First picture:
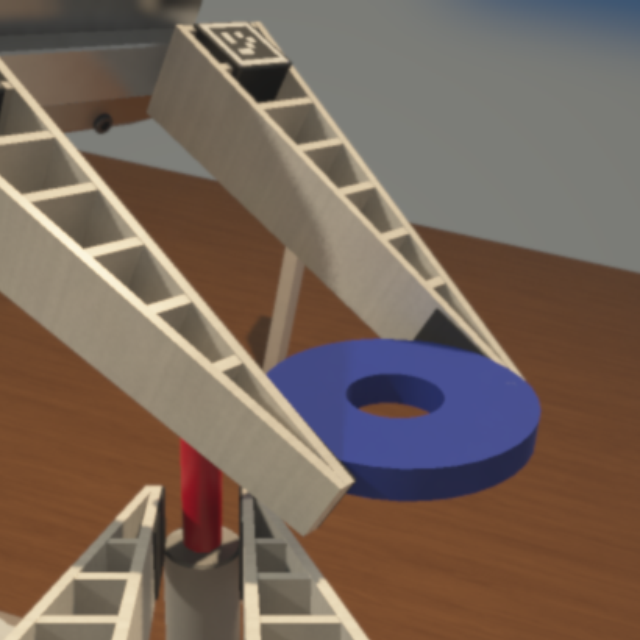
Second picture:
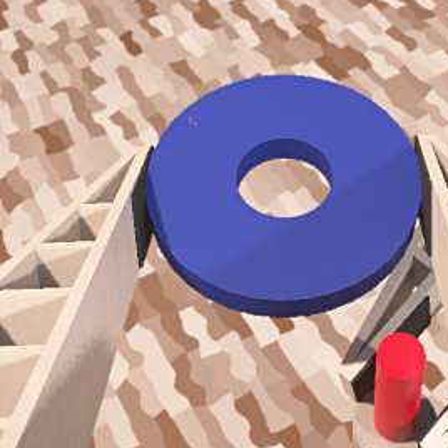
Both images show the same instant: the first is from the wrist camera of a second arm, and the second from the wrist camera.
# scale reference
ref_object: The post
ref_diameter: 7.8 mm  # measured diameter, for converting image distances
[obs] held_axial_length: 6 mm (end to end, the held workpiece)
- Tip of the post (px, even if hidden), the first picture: [201, 418]
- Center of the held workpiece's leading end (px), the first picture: [392, 425]
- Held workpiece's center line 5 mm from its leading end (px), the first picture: [394, 399]
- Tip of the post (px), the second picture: [401, 353]
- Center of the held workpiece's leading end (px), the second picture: [284, 196]
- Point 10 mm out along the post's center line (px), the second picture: [404, 323]
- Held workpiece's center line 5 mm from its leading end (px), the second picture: [284, 179]
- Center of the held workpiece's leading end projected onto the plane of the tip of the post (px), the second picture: [285, 204]
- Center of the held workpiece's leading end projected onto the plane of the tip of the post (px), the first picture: [391, 438]

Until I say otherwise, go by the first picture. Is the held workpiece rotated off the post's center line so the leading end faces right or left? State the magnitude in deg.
2° right

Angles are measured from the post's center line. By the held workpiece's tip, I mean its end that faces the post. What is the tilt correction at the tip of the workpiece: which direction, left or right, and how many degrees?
Left, 2°

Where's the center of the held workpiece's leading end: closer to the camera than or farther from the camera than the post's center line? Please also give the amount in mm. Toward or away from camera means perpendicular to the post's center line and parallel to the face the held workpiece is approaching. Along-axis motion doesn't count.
4.6 mm closer

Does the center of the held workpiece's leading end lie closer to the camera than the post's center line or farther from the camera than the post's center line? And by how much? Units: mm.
4.6 mm closer

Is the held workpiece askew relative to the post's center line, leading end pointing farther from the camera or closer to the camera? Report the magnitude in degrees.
2° farther

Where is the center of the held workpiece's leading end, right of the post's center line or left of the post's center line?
Right

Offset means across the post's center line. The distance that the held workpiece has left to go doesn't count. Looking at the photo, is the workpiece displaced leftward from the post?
No
